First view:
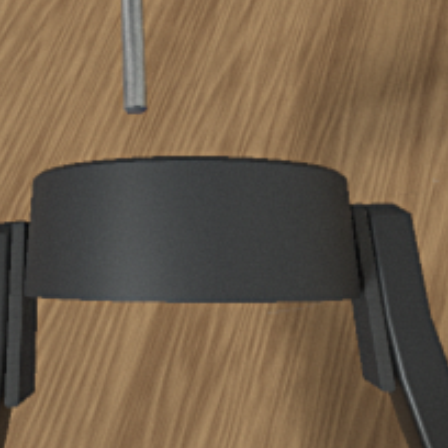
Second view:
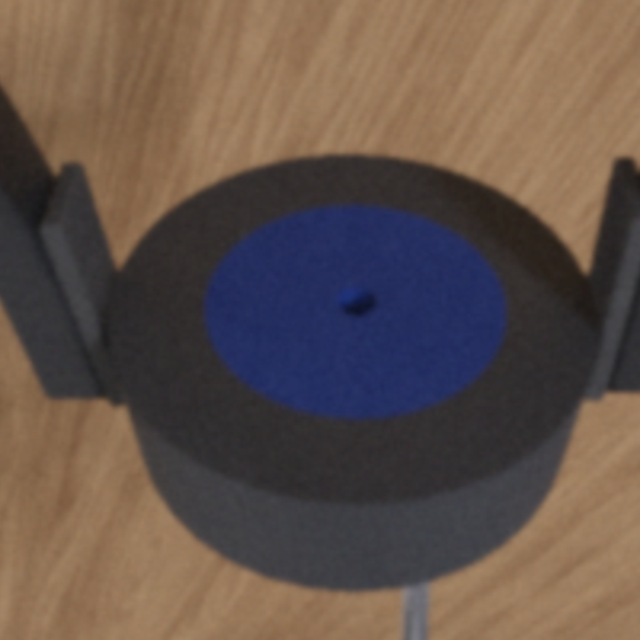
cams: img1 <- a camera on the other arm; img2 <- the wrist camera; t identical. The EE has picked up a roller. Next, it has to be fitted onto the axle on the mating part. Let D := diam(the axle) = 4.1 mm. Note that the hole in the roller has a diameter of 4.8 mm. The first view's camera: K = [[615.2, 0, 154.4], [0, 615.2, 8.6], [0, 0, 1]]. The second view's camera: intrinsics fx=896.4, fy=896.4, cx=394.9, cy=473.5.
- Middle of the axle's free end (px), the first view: [135, 112]
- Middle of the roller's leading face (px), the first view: [188, 180]
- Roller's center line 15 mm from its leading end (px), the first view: [189, 267]
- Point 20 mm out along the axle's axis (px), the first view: [139, 241]
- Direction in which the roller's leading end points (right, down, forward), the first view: [0.00, -0.92, 0.39]
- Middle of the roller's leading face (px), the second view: [355, 406]
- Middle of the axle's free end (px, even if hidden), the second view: [417, 557]
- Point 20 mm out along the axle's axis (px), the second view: [420, 467]
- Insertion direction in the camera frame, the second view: [0.00, 0.58, 0.81]
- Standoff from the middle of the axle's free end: 9.2 mm
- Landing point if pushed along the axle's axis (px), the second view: [357, 448]
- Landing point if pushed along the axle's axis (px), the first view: [184, 131]
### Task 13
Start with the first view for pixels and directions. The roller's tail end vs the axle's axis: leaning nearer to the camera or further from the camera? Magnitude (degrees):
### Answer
0°
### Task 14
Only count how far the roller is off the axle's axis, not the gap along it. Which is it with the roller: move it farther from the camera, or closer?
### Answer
Move it closer to the camera, 17.9 mm.
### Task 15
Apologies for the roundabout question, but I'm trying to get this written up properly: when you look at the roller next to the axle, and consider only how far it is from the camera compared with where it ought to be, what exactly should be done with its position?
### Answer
Move it closer to the camera
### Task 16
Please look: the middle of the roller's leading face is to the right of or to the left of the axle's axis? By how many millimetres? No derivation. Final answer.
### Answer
Right, 8.7 mm
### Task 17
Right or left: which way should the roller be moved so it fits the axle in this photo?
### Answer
left
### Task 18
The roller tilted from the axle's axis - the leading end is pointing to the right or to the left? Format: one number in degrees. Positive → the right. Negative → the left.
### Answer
3
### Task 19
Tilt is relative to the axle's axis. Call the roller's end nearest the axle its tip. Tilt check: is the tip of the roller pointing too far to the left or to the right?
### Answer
right
